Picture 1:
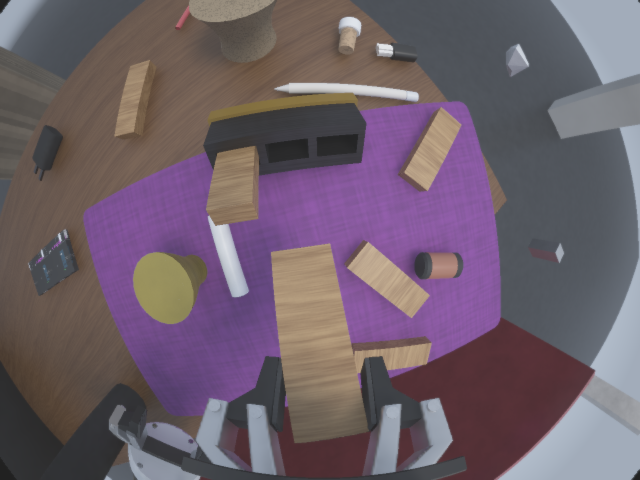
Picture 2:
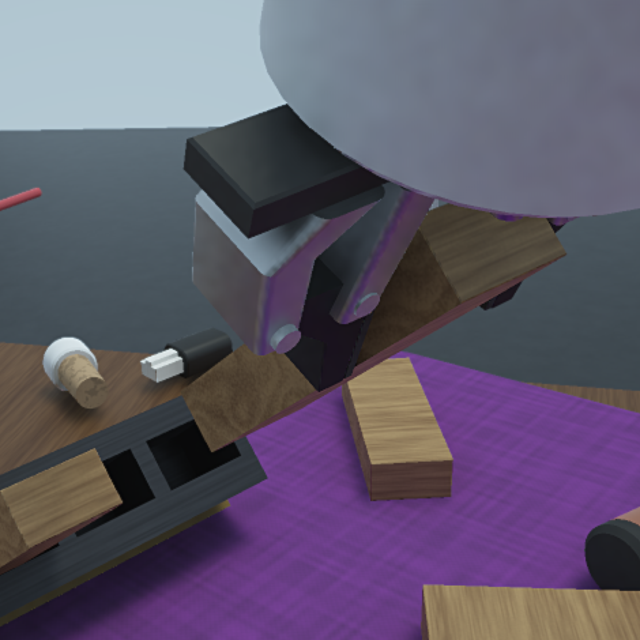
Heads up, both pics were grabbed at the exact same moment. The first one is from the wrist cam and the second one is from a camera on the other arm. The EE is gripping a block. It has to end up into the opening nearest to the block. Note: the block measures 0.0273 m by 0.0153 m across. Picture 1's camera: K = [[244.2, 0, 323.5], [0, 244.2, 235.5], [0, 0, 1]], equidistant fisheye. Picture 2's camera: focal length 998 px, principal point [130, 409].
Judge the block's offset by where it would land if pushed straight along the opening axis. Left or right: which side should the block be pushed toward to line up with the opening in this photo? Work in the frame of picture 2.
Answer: left
